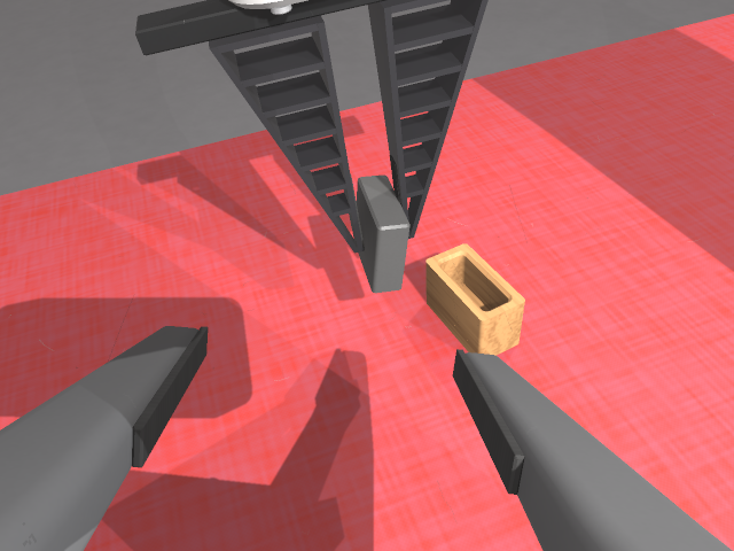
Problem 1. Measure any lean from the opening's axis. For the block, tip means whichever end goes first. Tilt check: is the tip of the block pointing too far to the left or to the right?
left
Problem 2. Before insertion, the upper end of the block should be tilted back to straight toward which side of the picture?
Left
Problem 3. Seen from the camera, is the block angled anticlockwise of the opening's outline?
No
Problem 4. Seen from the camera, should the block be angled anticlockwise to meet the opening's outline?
Yes
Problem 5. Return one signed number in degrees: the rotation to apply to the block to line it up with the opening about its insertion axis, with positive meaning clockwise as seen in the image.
-14
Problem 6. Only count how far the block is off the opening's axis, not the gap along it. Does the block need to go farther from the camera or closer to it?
Farther from the camera, by 4.5 mm.
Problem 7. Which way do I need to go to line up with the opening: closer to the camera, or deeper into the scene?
Deeper into the scene.
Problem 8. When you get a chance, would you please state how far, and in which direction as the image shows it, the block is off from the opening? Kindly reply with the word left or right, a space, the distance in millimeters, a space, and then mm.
left 34.9 mm
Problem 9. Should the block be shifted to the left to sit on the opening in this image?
No
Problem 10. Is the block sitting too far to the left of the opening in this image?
Yes
